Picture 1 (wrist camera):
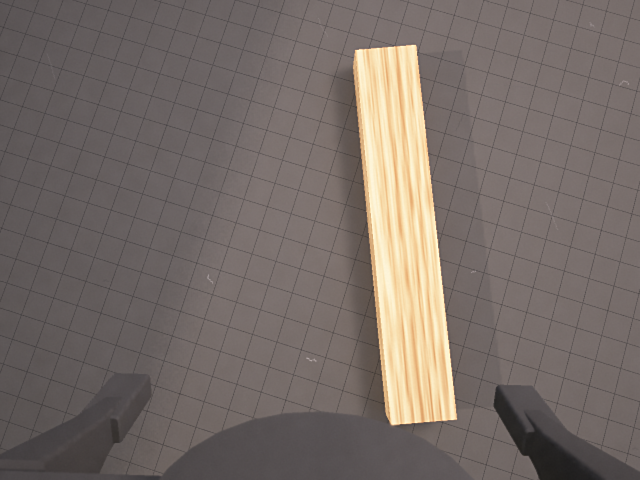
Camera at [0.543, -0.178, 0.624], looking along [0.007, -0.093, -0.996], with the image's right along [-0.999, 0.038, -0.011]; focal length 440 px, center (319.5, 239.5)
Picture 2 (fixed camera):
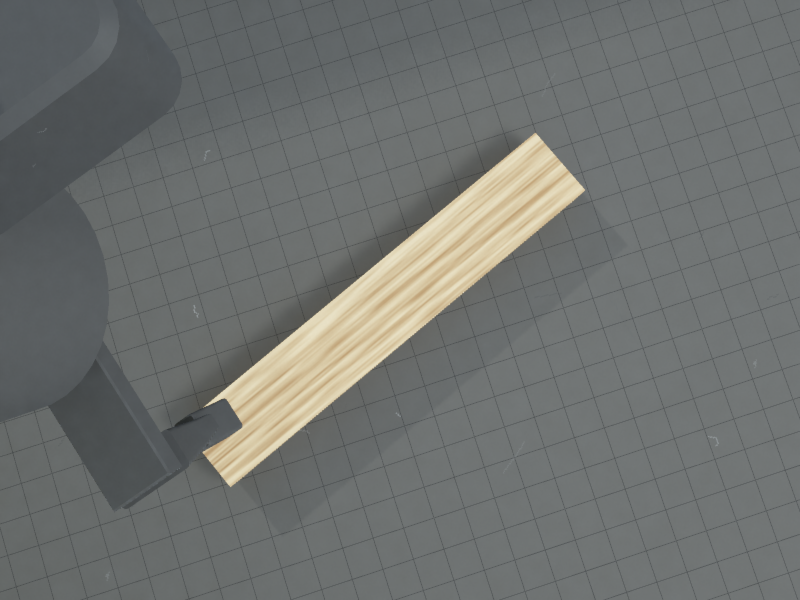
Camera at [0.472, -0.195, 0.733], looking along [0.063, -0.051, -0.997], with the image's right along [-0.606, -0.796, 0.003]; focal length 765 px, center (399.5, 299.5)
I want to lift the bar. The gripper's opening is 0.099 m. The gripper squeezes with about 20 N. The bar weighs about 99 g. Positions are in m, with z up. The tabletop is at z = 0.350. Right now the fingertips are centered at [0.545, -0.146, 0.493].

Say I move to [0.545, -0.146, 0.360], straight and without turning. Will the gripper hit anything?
Yes.

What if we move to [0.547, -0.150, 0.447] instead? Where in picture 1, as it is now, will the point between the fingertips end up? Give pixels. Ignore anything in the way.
[318, 351]

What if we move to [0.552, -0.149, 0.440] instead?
[307, 352]

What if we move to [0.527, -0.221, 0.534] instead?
[395, 73]

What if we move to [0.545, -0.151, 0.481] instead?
[321, 366]

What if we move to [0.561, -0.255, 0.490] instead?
[258, 39]

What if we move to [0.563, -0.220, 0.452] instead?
[270, 176]

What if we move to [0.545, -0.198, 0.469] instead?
[316, 224]

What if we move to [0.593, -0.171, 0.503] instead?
[144, 311]
